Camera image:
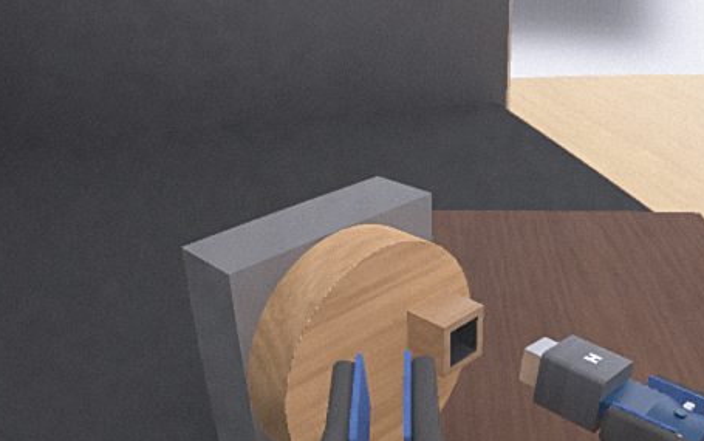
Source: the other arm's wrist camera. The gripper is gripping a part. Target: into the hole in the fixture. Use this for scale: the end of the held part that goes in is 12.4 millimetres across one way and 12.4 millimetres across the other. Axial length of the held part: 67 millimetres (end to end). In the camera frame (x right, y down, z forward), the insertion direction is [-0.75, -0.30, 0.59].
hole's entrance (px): x=464, y=341
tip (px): x=531, y=357
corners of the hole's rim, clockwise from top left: x=451, y=333, x=476, y=318, x=475, y=350, x=451, y=365
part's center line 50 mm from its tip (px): x=658, y=418
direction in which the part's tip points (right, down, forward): [-0.75, -0.33, 0.57]
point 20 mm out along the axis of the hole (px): x=509, y=362
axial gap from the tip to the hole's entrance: 22.8 mm
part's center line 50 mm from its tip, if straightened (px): x=659, y=414
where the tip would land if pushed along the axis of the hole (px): x=480, y=335
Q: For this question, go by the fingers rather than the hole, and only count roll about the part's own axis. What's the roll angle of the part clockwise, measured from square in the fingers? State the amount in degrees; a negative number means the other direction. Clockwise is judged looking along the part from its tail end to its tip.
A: -3
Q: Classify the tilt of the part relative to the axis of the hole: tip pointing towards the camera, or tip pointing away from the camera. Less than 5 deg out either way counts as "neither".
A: neither
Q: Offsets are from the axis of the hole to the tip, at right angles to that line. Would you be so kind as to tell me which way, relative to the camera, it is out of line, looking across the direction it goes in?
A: Away from the camera
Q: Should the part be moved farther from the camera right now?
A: No
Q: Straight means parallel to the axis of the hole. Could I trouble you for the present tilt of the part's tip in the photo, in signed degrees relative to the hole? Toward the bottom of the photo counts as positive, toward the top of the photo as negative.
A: -2°
